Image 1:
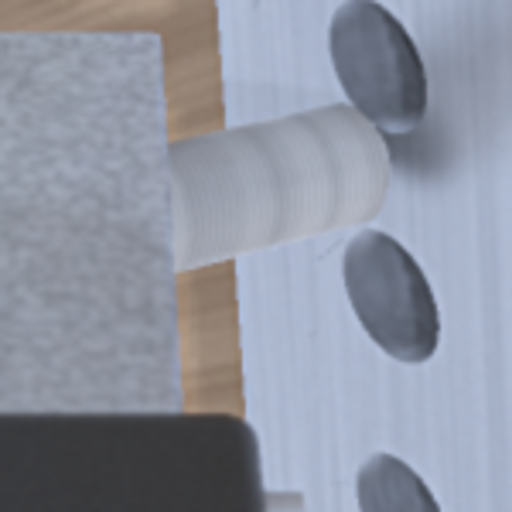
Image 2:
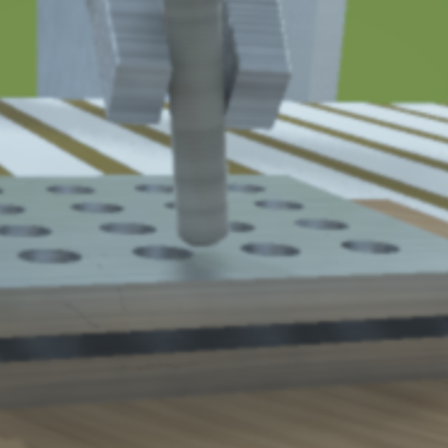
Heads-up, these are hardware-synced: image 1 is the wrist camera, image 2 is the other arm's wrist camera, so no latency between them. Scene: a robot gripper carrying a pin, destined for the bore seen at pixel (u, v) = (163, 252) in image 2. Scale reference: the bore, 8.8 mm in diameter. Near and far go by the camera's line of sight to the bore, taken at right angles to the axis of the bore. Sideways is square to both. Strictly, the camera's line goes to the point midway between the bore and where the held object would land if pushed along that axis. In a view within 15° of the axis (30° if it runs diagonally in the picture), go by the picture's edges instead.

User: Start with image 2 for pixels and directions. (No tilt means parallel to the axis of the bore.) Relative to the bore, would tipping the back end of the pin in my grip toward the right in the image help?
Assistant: Yes
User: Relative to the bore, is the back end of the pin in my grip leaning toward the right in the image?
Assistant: No
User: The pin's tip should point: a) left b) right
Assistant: a
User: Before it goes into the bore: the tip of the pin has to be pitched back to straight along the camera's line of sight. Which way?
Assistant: Toward the lens
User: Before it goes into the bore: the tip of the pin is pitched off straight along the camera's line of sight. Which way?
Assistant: Away from the lens
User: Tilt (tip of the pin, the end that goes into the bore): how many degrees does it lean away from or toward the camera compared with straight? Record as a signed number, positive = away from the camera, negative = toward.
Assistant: 8°
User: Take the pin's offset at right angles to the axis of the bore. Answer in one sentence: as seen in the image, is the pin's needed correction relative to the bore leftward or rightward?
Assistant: Its needed correction is leftward.
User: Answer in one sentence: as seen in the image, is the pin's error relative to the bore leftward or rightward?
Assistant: Its error is rightward.
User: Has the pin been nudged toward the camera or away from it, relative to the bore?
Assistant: Away from it
